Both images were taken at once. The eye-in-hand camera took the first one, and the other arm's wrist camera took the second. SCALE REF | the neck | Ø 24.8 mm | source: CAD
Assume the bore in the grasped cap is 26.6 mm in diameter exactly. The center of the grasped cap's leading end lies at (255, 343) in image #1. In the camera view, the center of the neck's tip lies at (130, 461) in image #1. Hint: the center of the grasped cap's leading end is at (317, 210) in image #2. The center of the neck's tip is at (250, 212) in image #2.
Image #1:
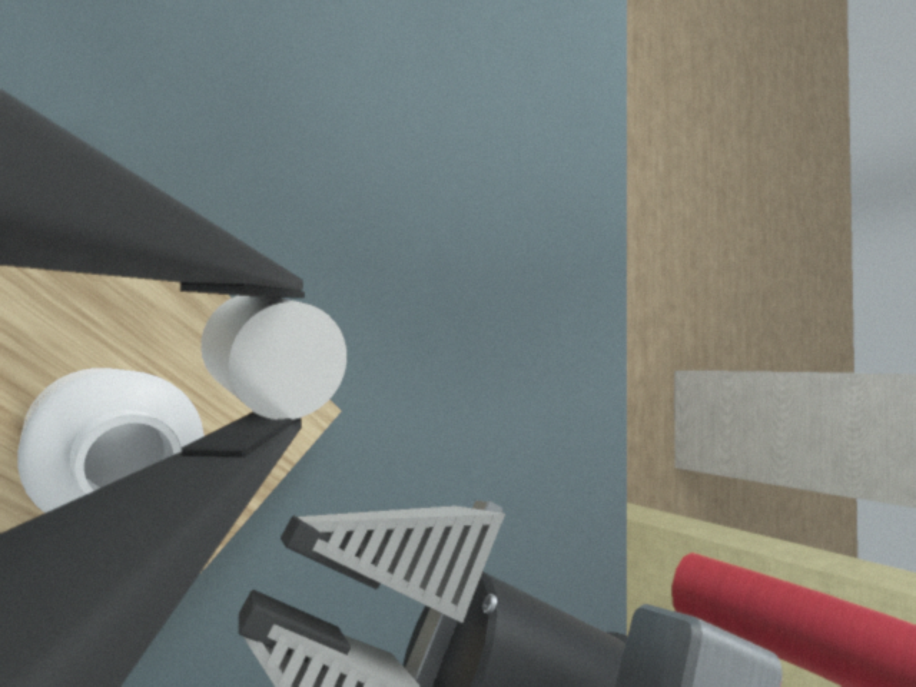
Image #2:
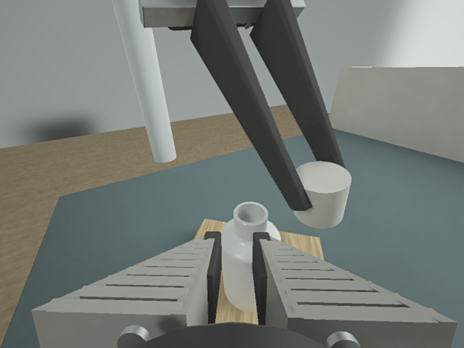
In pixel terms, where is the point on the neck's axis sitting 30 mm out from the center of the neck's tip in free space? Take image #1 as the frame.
(149, 482)

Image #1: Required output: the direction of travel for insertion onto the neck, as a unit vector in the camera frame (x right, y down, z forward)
[-0.62, 0.02, 0.78]

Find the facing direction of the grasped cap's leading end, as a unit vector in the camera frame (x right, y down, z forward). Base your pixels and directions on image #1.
[-0.61, -0.15, 0.78]

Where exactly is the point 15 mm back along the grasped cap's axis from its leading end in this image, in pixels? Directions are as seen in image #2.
(318, 193)

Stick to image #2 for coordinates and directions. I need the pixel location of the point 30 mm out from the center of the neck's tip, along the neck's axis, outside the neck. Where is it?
(251, 176)

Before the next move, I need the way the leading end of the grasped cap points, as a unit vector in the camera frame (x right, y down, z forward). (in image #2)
[0.18, 0.80, 0.57]

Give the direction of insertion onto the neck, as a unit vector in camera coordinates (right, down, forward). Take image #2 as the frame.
[0.03, 0.86, 0.50]

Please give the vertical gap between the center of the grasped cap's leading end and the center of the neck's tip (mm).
8.7 mm

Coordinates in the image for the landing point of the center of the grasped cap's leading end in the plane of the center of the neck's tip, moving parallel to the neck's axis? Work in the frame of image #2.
(314, 220)

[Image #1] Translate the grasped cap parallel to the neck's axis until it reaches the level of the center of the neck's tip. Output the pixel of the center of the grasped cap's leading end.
(246, 344)

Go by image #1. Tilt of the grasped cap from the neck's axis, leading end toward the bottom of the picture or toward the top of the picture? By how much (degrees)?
Up, 10.3°

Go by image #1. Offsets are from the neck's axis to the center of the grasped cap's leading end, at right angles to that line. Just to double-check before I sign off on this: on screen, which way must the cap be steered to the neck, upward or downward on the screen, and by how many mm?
Downward, 31.4 mm

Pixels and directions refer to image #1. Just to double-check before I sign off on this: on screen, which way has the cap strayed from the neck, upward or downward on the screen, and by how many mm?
Upward, 31.4 mm
